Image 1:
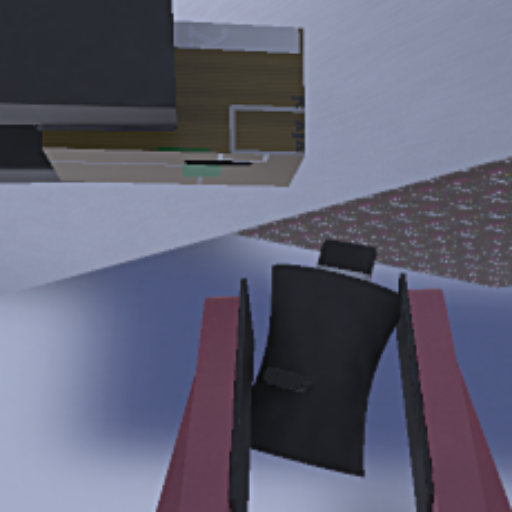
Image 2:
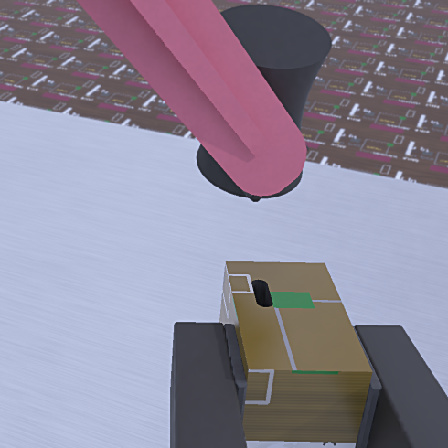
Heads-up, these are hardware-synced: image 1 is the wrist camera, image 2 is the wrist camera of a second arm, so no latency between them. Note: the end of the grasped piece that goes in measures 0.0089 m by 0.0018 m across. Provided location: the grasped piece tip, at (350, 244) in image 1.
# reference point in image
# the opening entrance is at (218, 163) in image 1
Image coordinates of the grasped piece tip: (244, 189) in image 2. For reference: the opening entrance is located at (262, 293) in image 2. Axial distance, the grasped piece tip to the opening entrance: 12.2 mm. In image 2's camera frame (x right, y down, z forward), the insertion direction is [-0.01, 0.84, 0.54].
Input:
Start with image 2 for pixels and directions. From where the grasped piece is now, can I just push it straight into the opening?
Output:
No. Swing the grasped piece's rear end 3 degrees to the left and 16 degrees away from the viewer, pivoting on its tip. Roll it 32 degrees clockwise, as seen from its rear end. Shift the grasped piece 6 mm to the right and 19 mm toward the viewer. Then guide it straight in.

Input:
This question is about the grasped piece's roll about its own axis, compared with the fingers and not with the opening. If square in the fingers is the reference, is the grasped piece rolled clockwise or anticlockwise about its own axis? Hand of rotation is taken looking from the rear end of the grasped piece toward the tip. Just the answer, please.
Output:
Anticlockwise
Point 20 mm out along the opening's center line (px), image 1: (219, 297)
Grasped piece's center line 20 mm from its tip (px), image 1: (316, 373)
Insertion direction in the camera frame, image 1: [-0.02, -1.00, 0.03]
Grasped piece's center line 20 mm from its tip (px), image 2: (258, 101)
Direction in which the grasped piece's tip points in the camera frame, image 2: [-0.01, 0.66, 0.75]
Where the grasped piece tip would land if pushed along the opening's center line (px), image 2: (238, 245)
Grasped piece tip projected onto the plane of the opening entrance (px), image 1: (349, 163)

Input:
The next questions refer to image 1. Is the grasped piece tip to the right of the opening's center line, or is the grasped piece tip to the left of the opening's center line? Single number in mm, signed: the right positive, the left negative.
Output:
+20

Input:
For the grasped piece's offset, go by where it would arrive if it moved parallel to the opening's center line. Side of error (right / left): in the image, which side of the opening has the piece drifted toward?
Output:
Right
